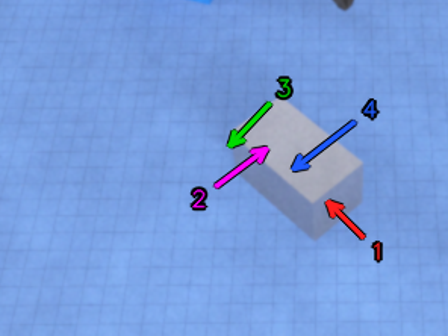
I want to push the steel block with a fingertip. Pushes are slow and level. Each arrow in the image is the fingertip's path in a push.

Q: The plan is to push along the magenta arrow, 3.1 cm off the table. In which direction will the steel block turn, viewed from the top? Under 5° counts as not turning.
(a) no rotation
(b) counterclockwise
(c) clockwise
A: c
